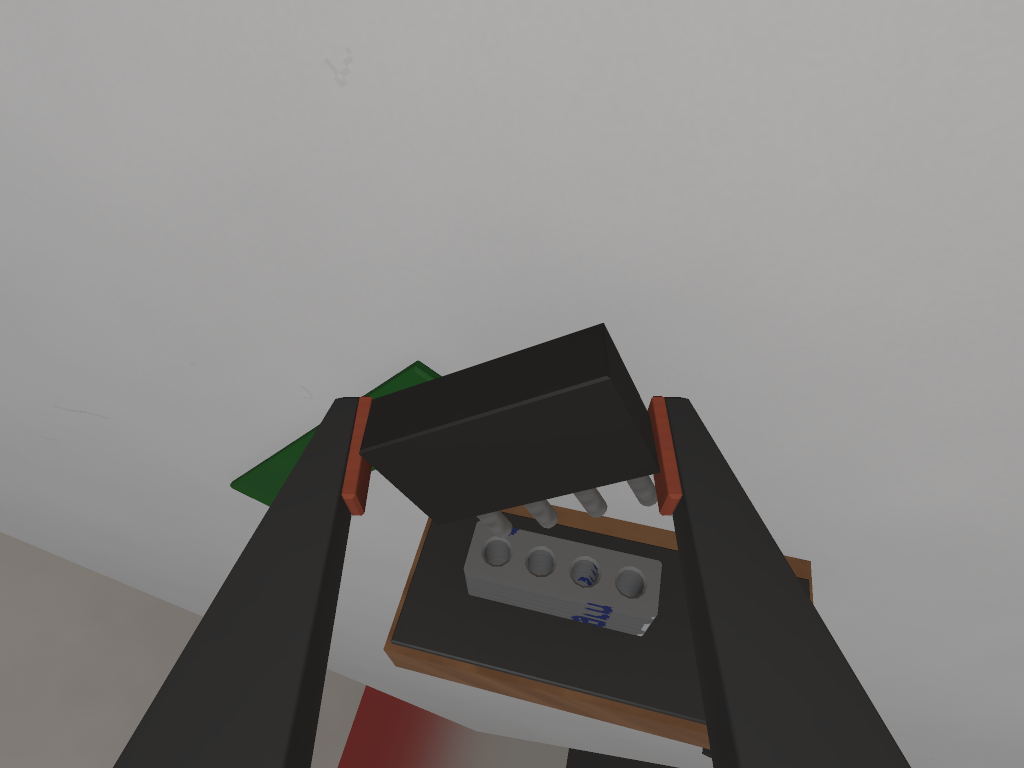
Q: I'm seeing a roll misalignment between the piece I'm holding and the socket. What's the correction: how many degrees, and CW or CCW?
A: 13° CW
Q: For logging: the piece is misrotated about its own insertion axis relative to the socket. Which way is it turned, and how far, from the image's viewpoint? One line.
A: counterclockwise 13 degrees
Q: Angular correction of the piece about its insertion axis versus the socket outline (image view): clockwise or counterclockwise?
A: clockwise
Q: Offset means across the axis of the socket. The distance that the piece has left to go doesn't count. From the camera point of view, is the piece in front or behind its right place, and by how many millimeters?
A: Behind, 2.0 mm
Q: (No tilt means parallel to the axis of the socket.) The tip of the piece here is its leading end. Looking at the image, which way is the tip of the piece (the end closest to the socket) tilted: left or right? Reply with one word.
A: right
